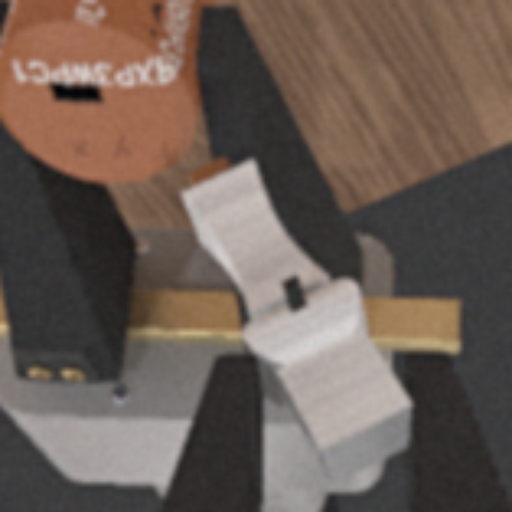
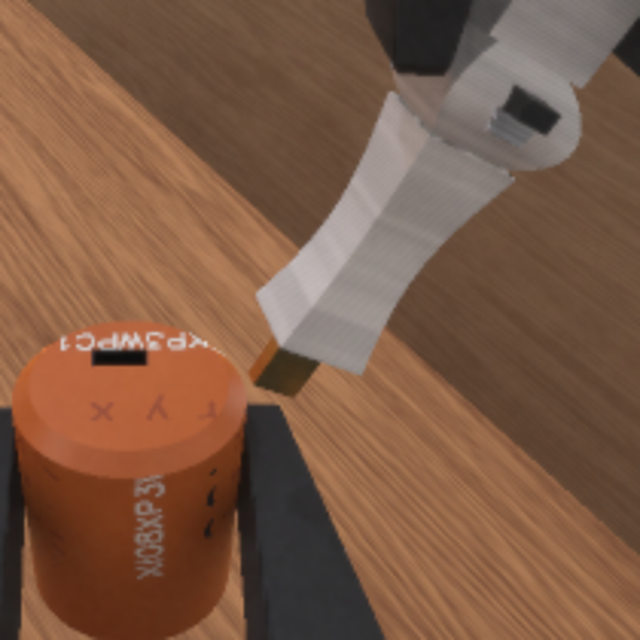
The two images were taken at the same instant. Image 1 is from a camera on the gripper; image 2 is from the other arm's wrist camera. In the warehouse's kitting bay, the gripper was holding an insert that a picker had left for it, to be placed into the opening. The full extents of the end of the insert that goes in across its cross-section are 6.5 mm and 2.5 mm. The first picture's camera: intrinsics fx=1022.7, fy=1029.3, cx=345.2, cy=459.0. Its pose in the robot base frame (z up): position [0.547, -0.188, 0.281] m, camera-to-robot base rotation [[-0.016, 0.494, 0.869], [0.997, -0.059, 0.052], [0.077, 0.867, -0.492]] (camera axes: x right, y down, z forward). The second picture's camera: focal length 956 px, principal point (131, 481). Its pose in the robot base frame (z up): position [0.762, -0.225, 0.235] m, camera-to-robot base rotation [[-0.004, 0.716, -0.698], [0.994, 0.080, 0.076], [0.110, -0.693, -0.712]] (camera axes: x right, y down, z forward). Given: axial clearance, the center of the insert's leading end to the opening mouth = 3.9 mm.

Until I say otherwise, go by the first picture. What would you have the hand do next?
Tilt the insert's back end 24° to the left and 15° further from the camera, pivoting on its tip. Roll it 9° clockwise, as seen from its back end. Shift the insert 21.9 mm to the left and 4.8 mm nearer to the camera. Then push it straight in.

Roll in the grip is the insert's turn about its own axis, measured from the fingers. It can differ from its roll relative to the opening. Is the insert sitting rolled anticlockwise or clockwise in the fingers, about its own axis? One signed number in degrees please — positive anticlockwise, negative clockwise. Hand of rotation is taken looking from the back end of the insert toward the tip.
10

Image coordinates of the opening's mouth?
(76, 93)

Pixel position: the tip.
(207, 170)

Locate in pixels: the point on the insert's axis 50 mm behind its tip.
(338, 390)

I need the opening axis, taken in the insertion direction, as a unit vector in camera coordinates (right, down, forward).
[0.04, -0.87, 0.49]

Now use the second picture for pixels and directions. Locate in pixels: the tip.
(270, 386)

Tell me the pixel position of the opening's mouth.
(119, 357)

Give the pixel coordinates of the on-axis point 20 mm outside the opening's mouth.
(116, 229)

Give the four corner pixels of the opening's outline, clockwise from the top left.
(92, 350), (145, 349), (146, 364), (92, 365)

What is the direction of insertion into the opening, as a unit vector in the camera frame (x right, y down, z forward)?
[0.01, 0.70, 0.72]

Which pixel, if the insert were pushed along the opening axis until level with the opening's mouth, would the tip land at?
(267, 409)

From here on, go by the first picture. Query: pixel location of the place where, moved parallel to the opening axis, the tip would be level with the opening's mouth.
(210, 152)

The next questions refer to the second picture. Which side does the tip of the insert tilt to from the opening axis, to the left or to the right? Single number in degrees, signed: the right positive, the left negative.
-27
